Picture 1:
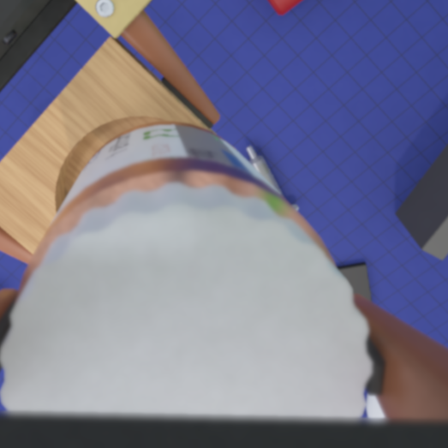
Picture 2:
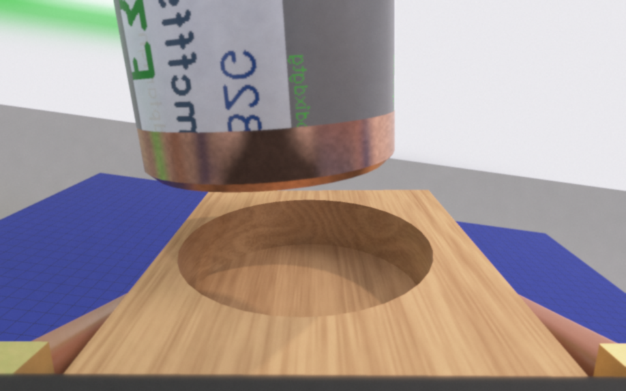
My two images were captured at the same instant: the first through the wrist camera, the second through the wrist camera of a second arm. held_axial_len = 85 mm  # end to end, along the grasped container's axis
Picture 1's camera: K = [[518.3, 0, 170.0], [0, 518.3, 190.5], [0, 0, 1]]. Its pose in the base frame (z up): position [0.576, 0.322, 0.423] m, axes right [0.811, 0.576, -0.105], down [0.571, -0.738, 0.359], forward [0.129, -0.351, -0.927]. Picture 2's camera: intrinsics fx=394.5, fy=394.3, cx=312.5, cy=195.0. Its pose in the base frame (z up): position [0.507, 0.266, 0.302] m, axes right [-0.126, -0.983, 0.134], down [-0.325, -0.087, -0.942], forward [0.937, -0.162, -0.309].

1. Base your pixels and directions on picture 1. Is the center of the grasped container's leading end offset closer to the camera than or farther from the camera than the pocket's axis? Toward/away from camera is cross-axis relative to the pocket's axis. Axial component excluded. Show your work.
Picture 1: leading end at (166, 214), pocket at (141, 203)
Picture 2: leading end at (273, 161), pocket at (305, 241)
Let g be the gap along the axis, d the offset away from picture 1's camera, and s the offset to the right in picture 1
s ≈ 8.6 mm
In picture 1 it looks 1.1 mm out along the axis: 0.28 g + 0.96 d - 0.08 s = 1.1
In picture 2 it looks 19.3 mm out along the axis: 0.9 g + 0.22 d + 0.37 s = 19.3
Solving: g = 18.8 mm, d = -3.6 mm
Answer: closer
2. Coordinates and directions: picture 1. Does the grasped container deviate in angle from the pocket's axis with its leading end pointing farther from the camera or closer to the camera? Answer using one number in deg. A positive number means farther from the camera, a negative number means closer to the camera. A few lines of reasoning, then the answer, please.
Leading end at (166, 214)
50 mm back along its center line: (175, 282)
If it were straight, that would be at (160, 283)
The difference has a component of 3.7 px closer to the camera
At about 4.36 px/mm, that's 3.7 / 4.36 = 0.8 mm
Its back end leans asin(0.8 / 50) = 1° that way, so its leading end points farther from the camera
Answer: 1
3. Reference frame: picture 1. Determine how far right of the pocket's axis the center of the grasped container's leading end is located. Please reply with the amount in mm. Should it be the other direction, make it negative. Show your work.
Leading end at (166, 214), pocket at (141, 203)
Gap along the axis ≈ 18.8 mm
Pushed straight in, it lands at (168, 198)
Its miss has a component of 25.3 px right
Scale that way ≈ 2.93 px/mm
Offset = 25.3 / 2.93 = 8.6 mm
Answer: 8.6
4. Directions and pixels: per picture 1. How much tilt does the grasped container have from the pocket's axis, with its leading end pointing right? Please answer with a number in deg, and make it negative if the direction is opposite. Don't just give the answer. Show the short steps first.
Leading end at (166, 214)
50 mm back along its center line: (175, 282)
If it were straight, that would be at (160, 283)
The difference has a component of 14.7 px right
At about 4.71 px/mm, that's 14.7 / 4.71 = 3.1 mm
Its back end leans asin(3.1 / 50) = 4° that way, so its leading end points left
Answer: -4
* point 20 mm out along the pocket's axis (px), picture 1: (136, 221)
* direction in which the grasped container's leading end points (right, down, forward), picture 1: [-0.04, -0.24, 0.97]
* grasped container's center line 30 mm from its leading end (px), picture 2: (261, 26)
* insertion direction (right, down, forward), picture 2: [0.01, 0.94, 0.33]
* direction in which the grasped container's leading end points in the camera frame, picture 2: [0.06, 0.96, 0.29]
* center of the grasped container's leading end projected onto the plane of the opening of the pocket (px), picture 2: (276, 232)
